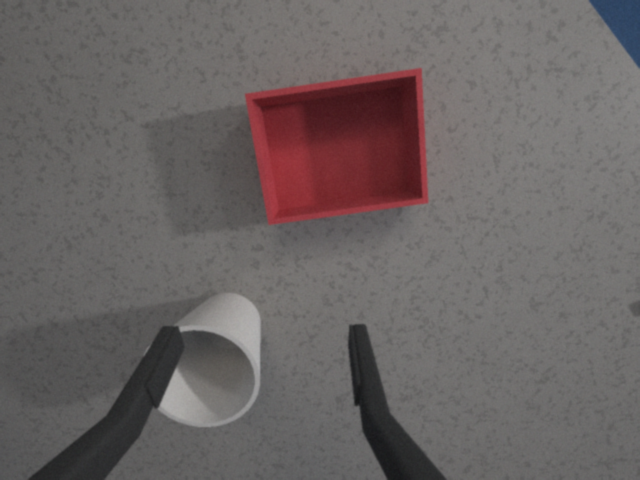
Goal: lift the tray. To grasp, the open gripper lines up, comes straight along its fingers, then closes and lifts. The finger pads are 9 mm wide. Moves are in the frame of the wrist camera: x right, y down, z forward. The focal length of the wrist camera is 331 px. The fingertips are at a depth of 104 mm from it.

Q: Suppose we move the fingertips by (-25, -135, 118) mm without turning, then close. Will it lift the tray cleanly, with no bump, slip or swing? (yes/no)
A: no

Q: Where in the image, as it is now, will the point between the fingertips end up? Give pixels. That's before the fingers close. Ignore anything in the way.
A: (256, 83)

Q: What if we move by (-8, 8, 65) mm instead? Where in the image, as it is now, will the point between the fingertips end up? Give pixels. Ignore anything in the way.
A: (270, 313)

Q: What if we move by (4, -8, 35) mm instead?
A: (288, 292)
